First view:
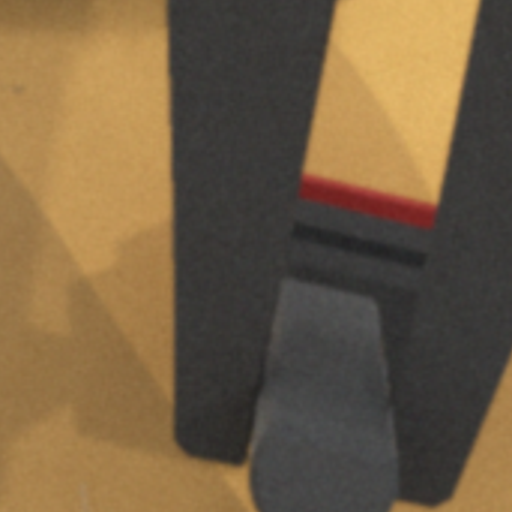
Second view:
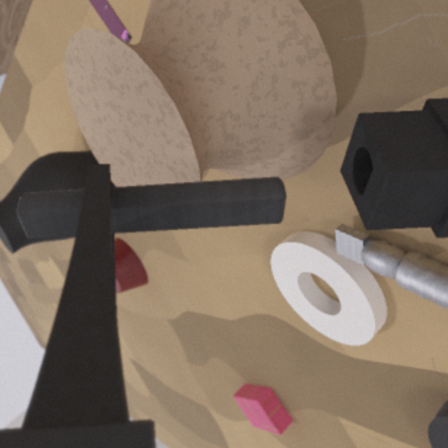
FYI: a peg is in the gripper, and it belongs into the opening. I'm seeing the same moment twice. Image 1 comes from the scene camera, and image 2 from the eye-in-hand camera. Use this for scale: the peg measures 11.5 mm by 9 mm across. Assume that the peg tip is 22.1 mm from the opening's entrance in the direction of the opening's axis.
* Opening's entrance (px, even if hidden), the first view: (317, 360)
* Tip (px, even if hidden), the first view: (322, 317)
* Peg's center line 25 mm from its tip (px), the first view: (322, 370)
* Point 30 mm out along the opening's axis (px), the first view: (304, 413)
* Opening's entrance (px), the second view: (361, 171)
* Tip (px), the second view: (282, 200)
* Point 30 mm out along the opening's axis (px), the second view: (243, 177)
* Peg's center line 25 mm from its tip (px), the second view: (178, 206)
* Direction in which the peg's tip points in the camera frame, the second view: [1.00, -0.07, -0.04]
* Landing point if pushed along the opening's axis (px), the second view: (374, 195)
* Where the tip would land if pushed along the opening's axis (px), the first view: (330, 286)
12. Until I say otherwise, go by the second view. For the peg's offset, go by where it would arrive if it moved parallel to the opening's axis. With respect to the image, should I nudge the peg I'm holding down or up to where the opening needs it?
up
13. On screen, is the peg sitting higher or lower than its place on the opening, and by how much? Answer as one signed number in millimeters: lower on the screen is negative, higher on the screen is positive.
-6 mm
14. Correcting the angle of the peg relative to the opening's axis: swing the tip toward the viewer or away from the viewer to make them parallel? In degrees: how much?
3° away
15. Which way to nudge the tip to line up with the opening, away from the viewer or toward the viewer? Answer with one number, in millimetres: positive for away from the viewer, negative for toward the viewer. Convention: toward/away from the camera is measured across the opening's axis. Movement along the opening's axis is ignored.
6
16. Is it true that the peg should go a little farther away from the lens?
Yes
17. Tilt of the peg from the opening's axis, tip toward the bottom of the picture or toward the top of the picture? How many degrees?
1° up
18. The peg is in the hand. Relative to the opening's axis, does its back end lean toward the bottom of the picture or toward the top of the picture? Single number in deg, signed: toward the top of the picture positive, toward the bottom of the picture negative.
-1
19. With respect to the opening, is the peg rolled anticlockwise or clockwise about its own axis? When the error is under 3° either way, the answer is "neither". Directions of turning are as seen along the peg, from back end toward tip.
neither
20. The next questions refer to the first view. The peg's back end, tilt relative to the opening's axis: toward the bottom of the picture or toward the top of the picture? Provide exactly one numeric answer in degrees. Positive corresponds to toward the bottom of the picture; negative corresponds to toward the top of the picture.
2
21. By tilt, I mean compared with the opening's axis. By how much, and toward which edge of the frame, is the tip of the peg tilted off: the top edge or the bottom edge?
2° toward the top edge
